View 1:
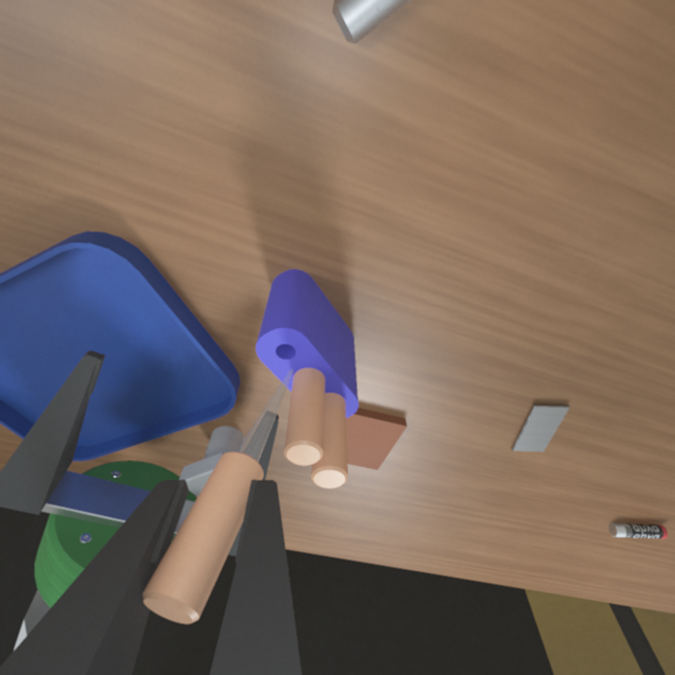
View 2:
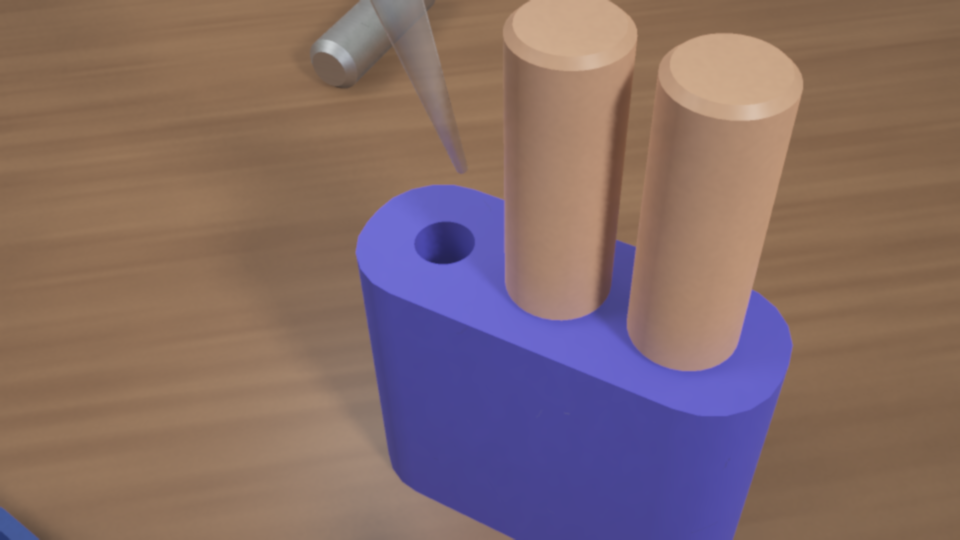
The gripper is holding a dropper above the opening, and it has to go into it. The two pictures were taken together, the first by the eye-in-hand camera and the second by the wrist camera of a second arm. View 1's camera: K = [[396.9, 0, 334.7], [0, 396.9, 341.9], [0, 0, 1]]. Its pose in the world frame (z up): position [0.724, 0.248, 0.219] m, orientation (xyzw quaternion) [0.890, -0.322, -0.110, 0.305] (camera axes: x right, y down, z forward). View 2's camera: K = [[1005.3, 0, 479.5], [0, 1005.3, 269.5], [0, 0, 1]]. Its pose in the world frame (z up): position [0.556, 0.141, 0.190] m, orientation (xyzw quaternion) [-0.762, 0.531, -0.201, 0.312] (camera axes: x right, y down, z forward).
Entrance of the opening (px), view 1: (285, 351)
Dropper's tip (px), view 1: (291, 370)
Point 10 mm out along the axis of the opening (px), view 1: (283, 368)
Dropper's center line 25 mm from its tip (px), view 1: (266, 418)
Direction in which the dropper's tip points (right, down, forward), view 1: [0.24, -0.59, 0.77]
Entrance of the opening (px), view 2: (444, 242)
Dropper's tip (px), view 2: (462, 169)
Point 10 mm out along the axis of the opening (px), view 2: (440, 187)
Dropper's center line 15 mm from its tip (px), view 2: (429, 84)
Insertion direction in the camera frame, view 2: [0.02, 0.69, 0.73]
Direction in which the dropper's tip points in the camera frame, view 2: [0.24, 0.58, 0.77]
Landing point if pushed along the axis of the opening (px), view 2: (465, 233)
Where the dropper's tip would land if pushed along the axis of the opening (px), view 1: (293, 351)
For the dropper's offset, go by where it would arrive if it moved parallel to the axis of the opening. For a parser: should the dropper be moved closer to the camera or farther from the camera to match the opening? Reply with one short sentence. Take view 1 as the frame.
It should be moved farther from the camera.
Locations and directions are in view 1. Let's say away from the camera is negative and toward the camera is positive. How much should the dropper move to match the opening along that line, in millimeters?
-0.7 mm
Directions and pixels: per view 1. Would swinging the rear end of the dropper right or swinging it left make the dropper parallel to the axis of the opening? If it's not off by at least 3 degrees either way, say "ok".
Right
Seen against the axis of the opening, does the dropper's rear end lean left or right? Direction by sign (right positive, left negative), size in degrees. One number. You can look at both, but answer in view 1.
-14
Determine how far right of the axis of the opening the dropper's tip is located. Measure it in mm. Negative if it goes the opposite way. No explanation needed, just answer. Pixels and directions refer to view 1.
3.2
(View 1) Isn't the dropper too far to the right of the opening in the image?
Yes
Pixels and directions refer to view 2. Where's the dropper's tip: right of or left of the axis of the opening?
Right
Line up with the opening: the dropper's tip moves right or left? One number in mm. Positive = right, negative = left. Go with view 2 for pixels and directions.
-2.9
